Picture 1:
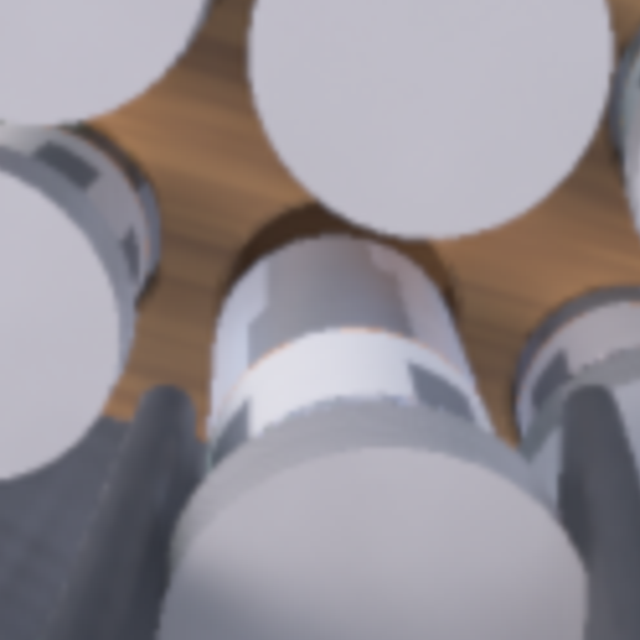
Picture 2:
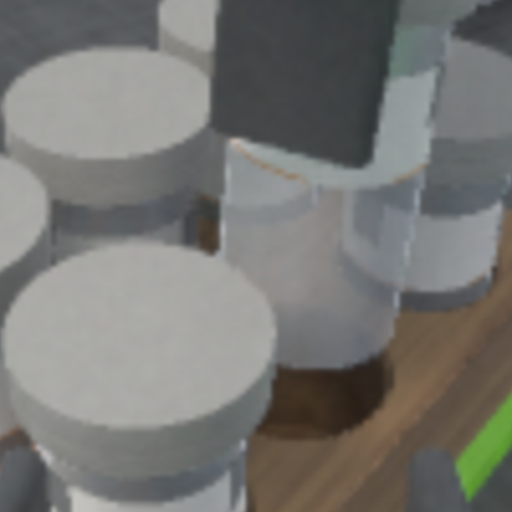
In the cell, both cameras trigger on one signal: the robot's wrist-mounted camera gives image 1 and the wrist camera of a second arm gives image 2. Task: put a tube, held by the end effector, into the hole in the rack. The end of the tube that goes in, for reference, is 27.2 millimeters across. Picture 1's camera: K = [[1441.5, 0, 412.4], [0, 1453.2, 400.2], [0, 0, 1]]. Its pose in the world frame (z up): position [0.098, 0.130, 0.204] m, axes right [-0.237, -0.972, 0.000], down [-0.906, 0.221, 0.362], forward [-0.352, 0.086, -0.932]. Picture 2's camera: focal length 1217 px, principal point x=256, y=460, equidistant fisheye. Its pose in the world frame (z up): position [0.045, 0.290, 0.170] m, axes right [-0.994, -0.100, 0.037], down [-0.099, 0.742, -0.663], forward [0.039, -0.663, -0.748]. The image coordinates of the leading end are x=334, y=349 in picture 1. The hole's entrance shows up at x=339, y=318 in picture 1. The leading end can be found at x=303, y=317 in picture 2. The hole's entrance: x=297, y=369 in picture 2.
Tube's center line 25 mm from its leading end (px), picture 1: x=348, y=438
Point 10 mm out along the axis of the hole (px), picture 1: x=335, y=345
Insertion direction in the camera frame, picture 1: [0.00, -0.36, 0.93]
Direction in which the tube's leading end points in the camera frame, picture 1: [-0.10, -0.38, 0.92]
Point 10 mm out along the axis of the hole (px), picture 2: x=301, y=322
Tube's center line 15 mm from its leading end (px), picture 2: x=315, y=234
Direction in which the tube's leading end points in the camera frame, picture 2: [-0.09, 0.72, 0.68]
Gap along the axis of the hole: 11 mm
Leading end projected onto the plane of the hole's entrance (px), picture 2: x=298, y=369
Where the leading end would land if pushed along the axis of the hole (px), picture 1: x=339, y=319

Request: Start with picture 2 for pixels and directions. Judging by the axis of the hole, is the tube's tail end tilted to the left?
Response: No
